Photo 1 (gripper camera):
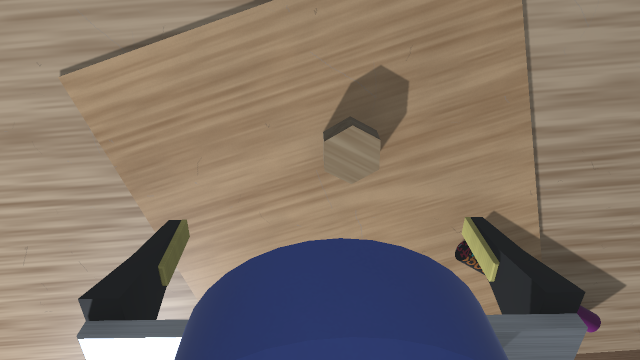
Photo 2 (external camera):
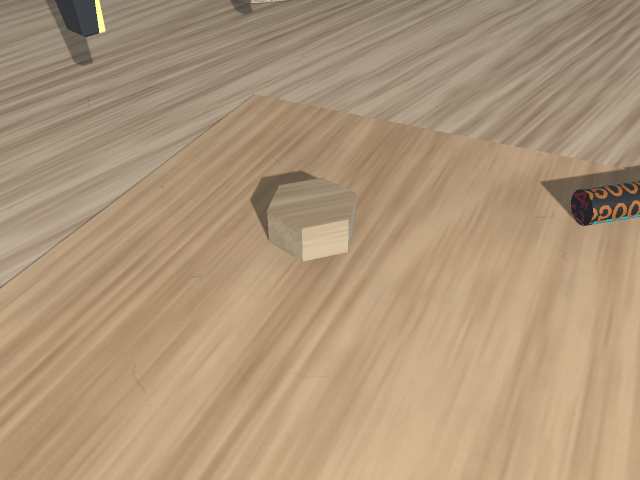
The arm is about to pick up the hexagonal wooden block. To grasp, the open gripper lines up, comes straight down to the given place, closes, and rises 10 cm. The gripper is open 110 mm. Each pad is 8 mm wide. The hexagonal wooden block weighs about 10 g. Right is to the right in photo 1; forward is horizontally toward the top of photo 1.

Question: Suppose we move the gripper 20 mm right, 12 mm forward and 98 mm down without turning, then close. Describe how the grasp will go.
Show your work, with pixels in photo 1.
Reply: Open fingertips: (263, 118) and (444, 117)
Their height above the table: 8 mm
Way in: clear.
The fingers overlap it by 8 mm from their tips.
They only catch its edge, so the first finger pushes it aside.
Answer: A finger catches its edge, and pushes it aside.

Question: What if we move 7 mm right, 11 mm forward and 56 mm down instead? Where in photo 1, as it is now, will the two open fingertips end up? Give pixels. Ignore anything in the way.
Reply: (229, 147) and (443, 146)

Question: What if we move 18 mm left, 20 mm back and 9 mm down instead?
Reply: (159, 253) and (409, 250)

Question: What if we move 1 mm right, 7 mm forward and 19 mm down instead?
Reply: (201, 188) and (453, 186)

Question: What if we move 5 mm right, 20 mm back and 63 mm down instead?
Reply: (232, 193) and (427, 191)
